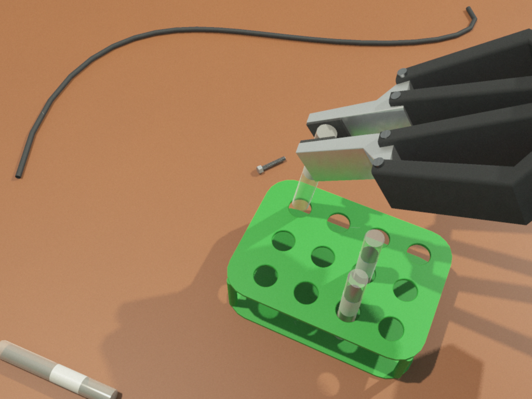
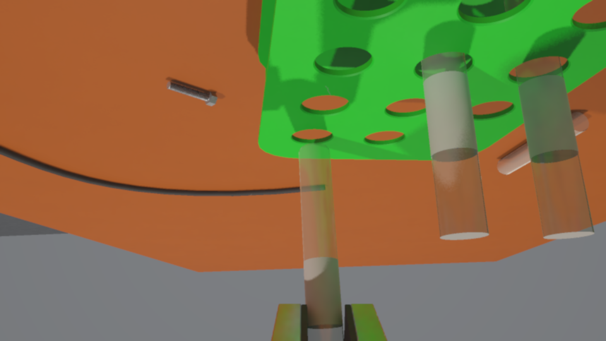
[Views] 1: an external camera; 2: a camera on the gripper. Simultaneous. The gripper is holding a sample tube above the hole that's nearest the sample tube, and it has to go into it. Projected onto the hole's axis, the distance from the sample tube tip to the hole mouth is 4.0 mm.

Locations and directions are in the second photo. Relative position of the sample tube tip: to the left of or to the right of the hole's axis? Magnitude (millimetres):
Right, 0.4 mm
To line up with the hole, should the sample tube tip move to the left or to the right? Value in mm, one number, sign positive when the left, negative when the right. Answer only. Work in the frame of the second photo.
0.4
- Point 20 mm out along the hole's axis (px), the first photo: (302, 188)
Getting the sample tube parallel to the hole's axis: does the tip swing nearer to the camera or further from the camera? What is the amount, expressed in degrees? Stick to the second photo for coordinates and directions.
Nearer, 8°
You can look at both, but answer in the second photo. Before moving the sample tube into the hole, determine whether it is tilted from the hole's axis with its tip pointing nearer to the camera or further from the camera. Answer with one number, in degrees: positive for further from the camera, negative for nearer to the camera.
8
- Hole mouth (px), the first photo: (300, 207)
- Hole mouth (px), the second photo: (312, 137)
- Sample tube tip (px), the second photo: (314, 149)
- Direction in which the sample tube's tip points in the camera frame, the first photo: [-0.13, 0.48, 0.87]
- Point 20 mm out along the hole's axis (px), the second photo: (314, 200)
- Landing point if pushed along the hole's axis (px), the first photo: (299, 208)
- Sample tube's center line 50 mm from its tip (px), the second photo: (324, 318)
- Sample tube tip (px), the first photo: (300, 204)
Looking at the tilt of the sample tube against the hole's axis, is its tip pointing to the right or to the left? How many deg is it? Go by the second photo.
Left, 1°
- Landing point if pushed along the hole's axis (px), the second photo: (313, 137)
